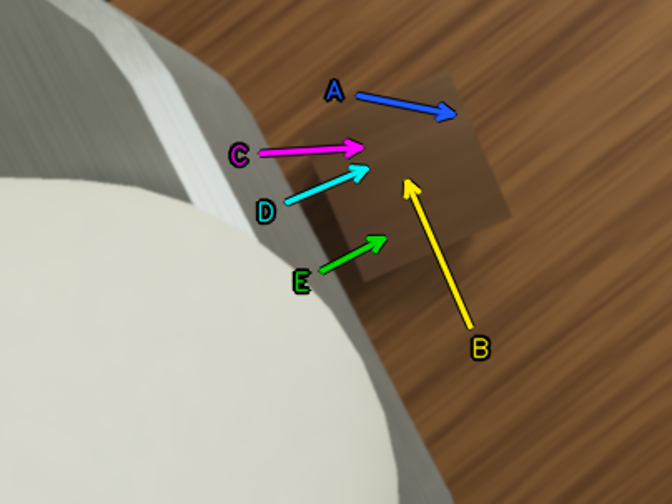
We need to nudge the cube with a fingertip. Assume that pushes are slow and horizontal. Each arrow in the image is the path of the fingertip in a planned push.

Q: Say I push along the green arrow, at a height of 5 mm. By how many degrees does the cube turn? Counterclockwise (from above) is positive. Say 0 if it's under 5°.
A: 13

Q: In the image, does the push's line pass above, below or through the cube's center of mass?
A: Below it

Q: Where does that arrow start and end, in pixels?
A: From (322, 271) to (383, 238)
